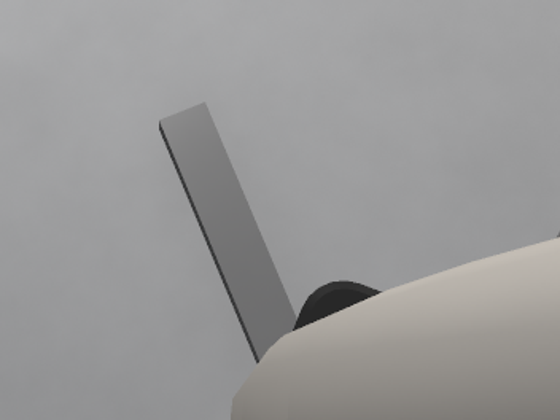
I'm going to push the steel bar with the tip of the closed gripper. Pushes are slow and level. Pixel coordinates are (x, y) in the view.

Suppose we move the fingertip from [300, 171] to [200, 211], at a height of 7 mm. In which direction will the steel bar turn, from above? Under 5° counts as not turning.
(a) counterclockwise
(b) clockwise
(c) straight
a
